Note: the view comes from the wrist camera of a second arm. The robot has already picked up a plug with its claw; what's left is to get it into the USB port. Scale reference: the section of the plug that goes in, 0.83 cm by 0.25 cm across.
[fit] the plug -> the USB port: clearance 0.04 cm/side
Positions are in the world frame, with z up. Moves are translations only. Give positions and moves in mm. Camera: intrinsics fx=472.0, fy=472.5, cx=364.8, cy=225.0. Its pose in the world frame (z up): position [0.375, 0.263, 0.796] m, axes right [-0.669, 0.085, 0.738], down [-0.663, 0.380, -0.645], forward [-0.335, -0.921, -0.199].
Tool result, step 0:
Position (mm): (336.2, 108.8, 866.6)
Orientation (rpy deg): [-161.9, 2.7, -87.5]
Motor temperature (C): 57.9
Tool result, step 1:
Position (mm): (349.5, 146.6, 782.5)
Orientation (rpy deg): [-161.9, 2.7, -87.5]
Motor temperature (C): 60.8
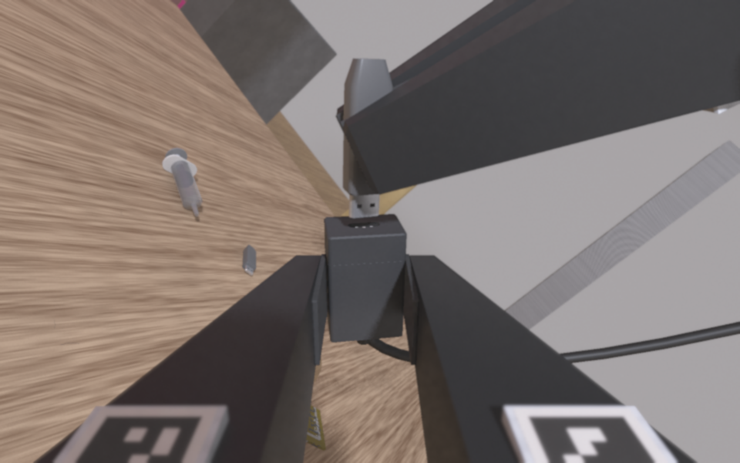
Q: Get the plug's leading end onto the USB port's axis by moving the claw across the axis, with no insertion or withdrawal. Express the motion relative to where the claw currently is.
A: (-0.2, -4.0, 0.3)
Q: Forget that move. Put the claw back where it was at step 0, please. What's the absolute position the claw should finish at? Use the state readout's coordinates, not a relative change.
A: (336.2, 108.8, 866.6)
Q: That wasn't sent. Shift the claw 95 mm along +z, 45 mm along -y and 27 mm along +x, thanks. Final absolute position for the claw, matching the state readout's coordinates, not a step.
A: (376.5, 101.6, 877.5)
